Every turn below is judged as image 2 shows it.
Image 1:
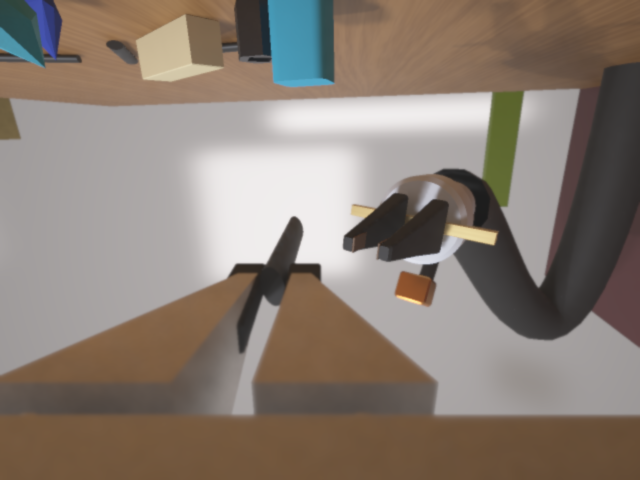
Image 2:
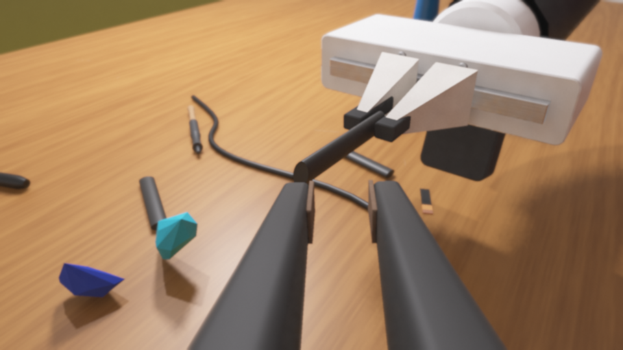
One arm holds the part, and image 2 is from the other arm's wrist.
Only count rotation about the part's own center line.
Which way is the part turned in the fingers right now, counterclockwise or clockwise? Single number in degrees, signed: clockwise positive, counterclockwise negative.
12.0
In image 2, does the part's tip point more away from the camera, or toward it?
toward
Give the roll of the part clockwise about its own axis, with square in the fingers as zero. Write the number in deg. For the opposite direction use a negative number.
12.0
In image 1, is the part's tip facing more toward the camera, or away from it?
away
